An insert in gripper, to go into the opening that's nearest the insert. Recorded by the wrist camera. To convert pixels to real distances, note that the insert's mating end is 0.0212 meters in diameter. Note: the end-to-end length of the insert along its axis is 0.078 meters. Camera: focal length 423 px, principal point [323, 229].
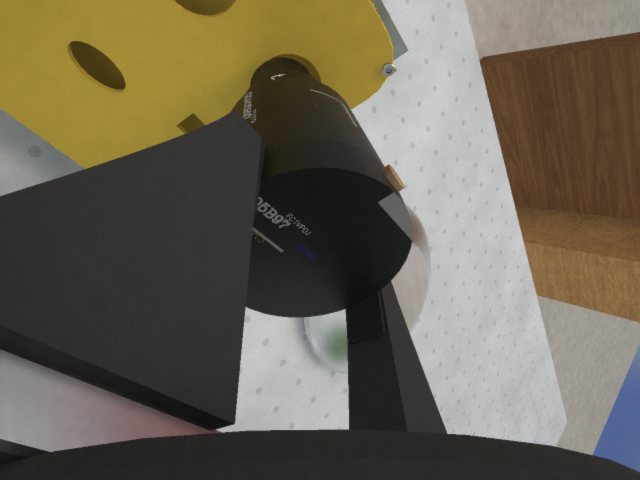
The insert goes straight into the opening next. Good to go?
No. Tilt the insert's tail end 4° left and 3° to the far side, pivoting on its tip. Shift the insert 2 mm right. Then push it straight in.

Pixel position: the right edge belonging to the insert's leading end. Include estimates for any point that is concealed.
[312, 87]

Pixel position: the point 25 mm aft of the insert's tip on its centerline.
[288, 125]

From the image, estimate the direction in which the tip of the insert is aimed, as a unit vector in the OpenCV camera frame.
[-0.15, -0.66, 0.73]

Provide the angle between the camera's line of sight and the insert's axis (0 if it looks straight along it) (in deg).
24°

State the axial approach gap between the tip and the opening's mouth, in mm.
1 mm

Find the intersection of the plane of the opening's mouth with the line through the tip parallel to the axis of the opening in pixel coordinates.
[282, 87]
